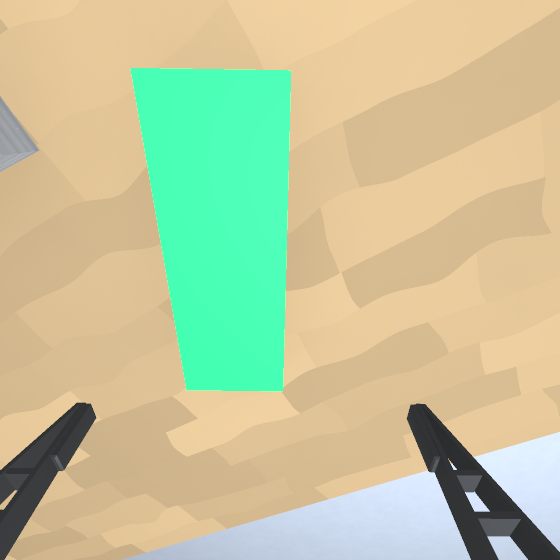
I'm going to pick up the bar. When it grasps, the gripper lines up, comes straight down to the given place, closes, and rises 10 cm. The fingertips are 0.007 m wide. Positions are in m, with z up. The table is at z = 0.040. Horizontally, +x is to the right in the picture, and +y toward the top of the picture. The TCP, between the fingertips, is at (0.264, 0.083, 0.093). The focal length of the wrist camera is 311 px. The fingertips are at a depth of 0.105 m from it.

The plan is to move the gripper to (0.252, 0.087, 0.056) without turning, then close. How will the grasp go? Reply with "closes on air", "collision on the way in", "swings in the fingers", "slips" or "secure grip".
secure grip

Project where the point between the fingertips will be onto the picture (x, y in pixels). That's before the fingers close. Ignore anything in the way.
(231, 333)

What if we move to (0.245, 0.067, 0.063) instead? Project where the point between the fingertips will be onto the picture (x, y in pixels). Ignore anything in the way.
(217, 379)

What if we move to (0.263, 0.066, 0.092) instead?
(252, 440)

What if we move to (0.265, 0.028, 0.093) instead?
(260, 500)

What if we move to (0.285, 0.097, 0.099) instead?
(318, 395)

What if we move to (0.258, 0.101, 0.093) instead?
(230, 369)

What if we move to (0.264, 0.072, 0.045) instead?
(260, 344)

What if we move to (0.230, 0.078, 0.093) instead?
(153, 419)
